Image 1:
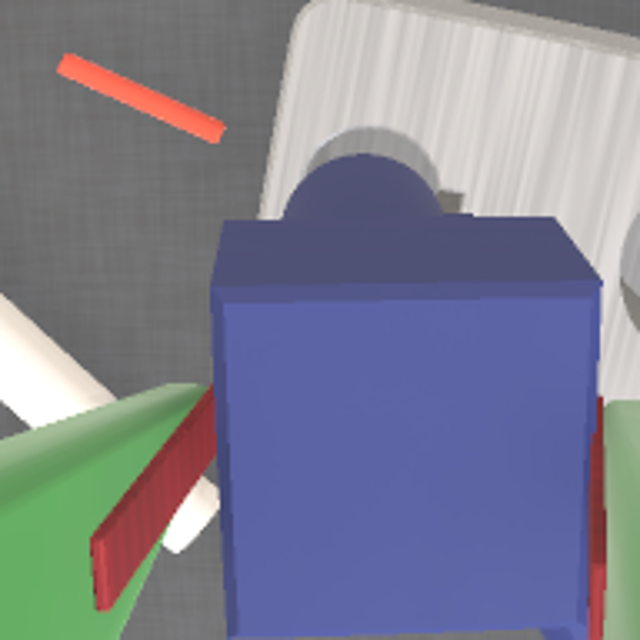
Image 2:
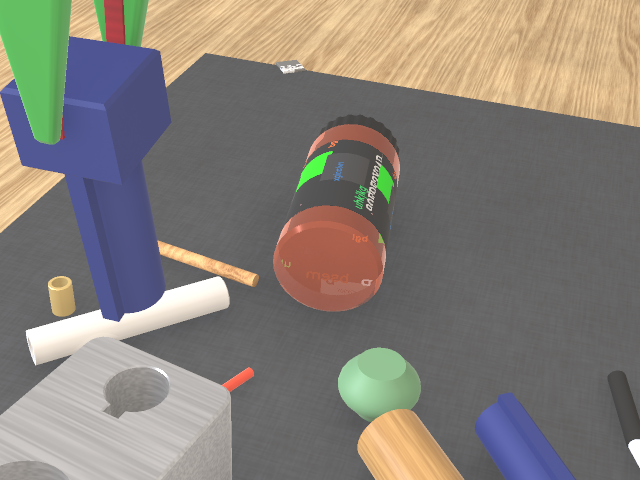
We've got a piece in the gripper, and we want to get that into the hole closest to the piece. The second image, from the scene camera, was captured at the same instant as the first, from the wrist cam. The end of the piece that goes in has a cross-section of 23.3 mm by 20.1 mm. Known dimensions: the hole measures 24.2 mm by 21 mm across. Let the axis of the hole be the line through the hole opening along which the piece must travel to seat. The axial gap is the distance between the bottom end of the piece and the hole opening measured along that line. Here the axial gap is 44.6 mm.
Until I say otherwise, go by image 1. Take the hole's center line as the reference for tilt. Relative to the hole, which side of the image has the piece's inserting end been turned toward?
Left
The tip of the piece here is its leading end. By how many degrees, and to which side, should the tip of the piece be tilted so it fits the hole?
7.9° to the right
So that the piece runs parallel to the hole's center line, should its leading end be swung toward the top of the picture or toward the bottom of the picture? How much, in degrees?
down, 1.4 deg
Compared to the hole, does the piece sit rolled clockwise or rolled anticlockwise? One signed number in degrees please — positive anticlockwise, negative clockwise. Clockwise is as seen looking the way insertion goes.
10.6
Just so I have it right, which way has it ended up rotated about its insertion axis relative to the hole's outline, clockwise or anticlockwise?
Anticlockwise
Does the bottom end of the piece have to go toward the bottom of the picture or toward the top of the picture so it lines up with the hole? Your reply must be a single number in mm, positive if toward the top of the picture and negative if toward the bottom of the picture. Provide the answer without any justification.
-4
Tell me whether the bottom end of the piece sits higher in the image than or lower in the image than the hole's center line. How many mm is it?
higher, 4 mm
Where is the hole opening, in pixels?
(369, 196)
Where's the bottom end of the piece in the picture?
(362, 234)
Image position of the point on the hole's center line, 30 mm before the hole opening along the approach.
(349, 238)
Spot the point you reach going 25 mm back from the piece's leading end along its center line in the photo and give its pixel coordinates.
(373, 289)
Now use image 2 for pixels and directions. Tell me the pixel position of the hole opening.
(137, 387)
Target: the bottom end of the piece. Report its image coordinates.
(132, 289)
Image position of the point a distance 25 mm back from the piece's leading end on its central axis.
(117, 225)
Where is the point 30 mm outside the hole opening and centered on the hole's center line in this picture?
(130, 317)
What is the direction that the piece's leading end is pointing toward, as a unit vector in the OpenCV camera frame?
[0.02, 0.75, 0.66]
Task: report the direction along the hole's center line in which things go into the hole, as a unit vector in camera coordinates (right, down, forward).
[-0.04, 0.82, 0.56]
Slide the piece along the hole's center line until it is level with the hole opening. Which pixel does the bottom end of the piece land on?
(142, 396)
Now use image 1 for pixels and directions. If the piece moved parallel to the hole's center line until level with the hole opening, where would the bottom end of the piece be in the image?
(390, 173)
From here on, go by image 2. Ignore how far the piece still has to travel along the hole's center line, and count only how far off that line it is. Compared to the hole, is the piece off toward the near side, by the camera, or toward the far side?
Toward the near side, 5 mm.
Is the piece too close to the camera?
Yes.
